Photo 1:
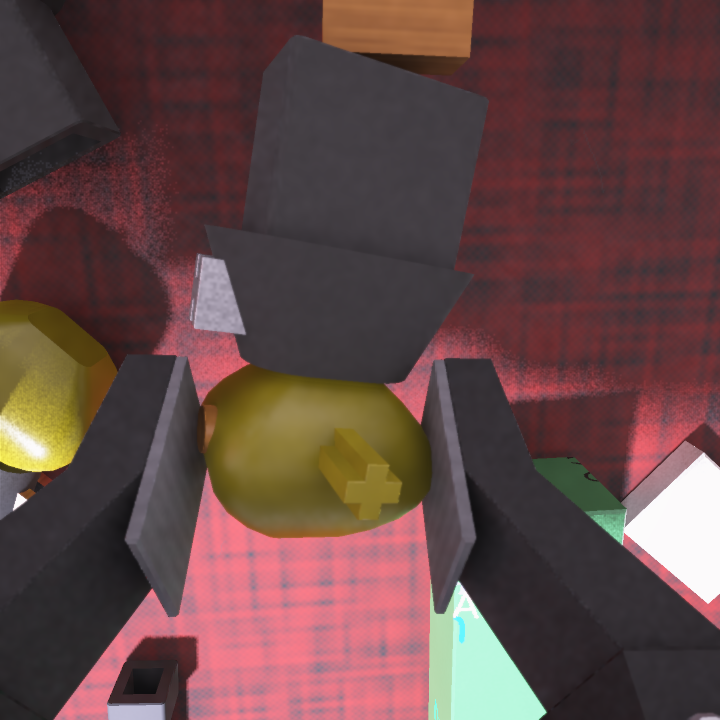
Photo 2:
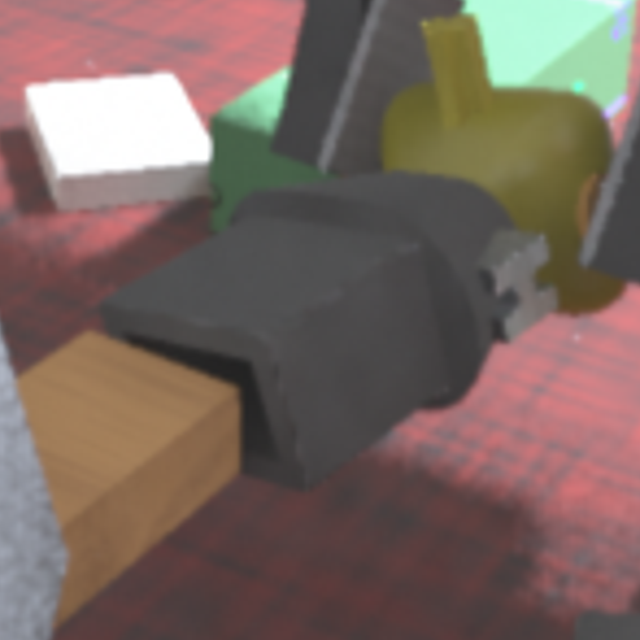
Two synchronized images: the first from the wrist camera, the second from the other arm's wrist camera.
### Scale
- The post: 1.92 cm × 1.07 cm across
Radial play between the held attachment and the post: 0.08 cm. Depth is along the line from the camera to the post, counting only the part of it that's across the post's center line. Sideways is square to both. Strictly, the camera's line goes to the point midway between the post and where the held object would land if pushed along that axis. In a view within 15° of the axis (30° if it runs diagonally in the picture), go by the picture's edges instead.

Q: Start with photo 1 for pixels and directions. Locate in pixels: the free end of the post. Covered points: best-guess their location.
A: (391,64)
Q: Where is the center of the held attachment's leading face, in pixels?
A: (372,84)
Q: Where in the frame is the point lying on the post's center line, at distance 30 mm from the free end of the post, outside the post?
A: (384,281)
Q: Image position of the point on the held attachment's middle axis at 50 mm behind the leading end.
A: (314,426)
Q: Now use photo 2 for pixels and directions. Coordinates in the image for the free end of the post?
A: (163,401)
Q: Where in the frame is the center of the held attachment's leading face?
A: (200,395)
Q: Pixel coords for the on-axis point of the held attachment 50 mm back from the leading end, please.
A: (492,205)
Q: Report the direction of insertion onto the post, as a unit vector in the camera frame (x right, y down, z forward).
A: [-0.44, 0.42, -0.79]
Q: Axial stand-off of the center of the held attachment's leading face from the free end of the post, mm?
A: 2.8 mm
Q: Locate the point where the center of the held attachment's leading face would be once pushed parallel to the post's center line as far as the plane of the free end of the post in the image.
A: (183,408)
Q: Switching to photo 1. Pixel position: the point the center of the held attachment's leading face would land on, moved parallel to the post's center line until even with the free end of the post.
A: (373,62)
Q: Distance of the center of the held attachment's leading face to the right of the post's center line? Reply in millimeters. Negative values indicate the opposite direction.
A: -2.5
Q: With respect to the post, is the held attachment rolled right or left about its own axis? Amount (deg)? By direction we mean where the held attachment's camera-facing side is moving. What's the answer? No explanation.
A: right, 16°
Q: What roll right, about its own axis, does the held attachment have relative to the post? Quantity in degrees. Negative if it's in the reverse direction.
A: 16
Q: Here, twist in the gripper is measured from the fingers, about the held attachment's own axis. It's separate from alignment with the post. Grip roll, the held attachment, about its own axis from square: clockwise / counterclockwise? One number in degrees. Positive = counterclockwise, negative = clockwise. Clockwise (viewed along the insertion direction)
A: -18
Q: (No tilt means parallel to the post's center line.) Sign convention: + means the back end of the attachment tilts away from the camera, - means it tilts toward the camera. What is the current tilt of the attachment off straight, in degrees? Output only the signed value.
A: -6
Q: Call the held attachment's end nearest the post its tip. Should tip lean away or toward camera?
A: toward
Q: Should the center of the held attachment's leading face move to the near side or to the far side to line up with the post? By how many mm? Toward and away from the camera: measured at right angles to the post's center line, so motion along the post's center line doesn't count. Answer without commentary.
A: far side, 0.4 mm
